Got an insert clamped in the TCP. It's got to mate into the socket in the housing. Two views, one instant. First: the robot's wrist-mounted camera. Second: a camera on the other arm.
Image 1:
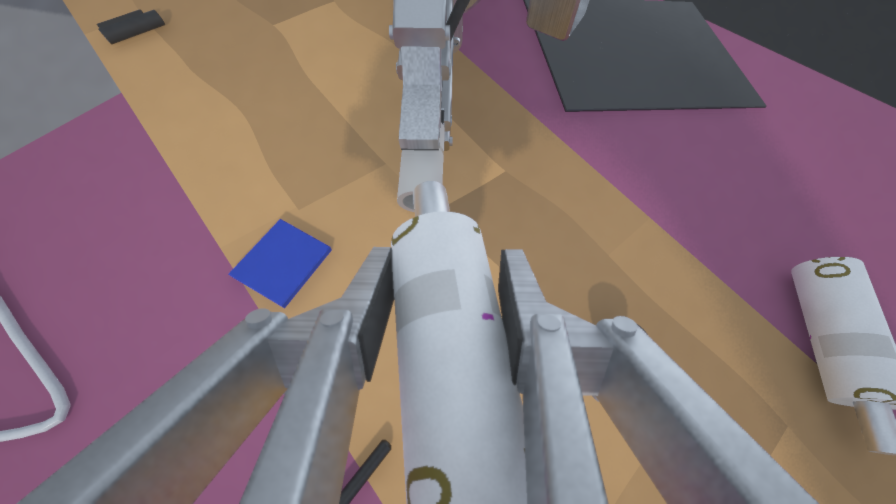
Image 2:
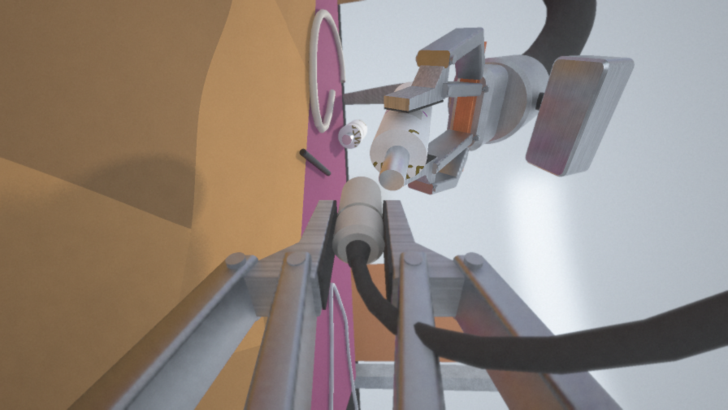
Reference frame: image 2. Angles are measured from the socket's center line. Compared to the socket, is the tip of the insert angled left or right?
Left.
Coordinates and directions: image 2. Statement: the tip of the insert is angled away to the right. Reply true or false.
false
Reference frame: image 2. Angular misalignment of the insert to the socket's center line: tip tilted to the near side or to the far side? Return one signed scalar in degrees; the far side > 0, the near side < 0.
10
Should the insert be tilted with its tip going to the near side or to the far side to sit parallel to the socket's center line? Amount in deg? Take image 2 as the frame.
10° to the near side
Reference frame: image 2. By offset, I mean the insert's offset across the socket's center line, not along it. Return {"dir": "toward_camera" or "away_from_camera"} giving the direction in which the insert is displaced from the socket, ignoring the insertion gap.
{"dir": "toward_camera"}
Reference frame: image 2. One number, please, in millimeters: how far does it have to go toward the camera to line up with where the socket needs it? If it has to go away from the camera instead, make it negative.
-4.4 mm
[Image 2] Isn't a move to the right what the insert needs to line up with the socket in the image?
No
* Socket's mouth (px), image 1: [419, 202]
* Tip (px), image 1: [429, 192]
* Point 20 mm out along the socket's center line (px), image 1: [415, 251]
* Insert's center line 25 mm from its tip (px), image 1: [438, 252]
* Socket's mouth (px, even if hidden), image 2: [361, 194]
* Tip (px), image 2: [391, 180]
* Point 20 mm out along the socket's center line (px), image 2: [362, 175]
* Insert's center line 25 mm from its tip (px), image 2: [398, 151]
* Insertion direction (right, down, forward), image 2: [0.00, 0.50, -0.86]
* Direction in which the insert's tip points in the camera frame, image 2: [-0.21, 0.64, -0.74]
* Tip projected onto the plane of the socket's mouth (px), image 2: [391, 183]
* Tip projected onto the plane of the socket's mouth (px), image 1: [429, 184]
